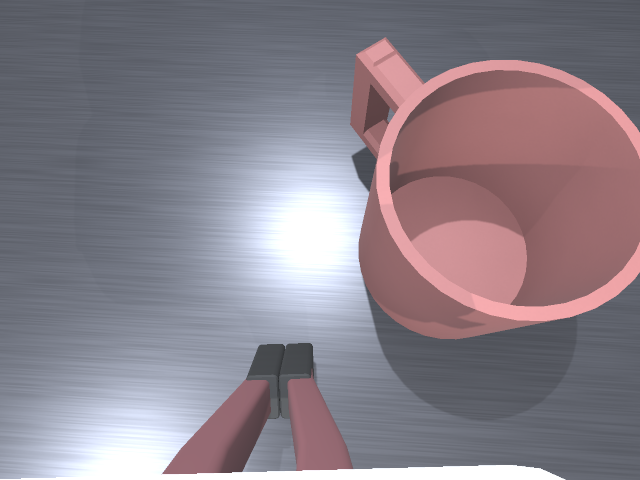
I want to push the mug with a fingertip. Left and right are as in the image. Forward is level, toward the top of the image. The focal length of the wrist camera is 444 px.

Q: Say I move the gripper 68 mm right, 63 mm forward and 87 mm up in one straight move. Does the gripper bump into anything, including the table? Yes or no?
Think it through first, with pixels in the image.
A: Path of the gripper's tip: [286, 362] to [556, 68]
Height above the table: 14 mm to 101 mm
After 46 mm, a finger hits the mug at [384, 266].
Answer: Yes

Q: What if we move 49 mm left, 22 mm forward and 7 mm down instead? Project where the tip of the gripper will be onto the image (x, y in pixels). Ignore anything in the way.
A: [169, 306]
